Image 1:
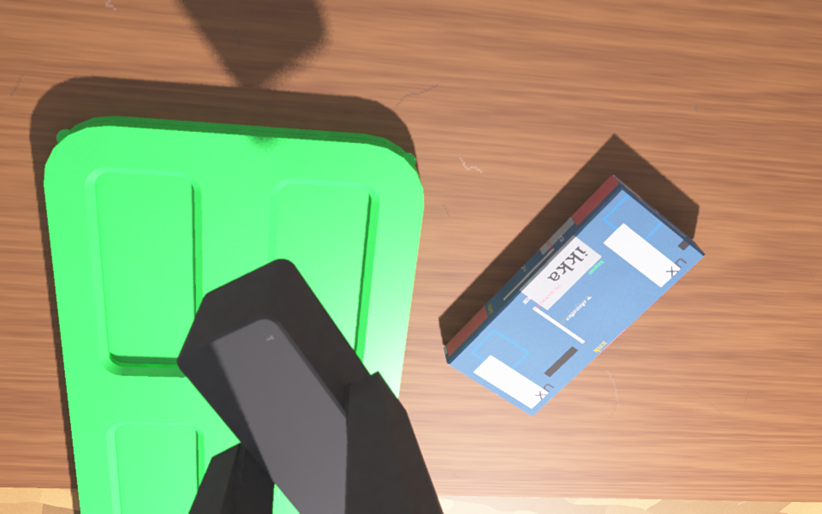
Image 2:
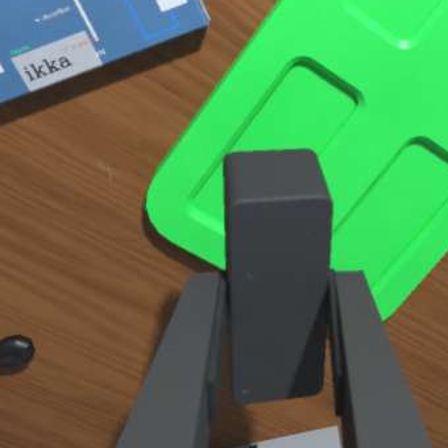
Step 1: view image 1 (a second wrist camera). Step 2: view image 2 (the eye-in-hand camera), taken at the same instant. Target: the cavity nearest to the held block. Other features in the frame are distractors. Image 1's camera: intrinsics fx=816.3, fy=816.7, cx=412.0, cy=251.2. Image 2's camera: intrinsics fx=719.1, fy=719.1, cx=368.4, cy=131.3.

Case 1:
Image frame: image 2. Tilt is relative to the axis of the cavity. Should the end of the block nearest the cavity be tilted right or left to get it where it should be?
right

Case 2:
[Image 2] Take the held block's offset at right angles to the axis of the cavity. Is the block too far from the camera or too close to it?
Too far from the camera, by 5 mm.

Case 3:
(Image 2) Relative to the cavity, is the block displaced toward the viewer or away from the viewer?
Away from the viewer

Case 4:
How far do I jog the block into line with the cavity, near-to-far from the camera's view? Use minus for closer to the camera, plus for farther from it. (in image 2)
-5 mm

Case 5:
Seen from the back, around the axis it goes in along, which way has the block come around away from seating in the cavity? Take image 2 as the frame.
Counterclockwise

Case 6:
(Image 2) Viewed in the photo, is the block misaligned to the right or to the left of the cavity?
Left

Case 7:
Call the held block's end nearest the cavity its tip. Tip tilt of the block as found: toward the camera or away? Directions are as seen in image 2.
As found, the tip is tilted 4° toward the camera.

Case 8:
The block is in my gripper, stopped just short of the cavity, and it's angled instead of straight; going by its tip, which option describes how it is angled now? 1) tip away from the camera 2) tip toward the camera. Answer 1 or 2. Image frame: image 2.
2

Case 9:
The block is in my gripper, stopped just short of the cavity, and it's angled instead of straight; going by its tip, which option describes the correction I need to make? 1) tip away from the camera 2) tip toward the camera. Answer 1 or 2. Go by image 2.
1
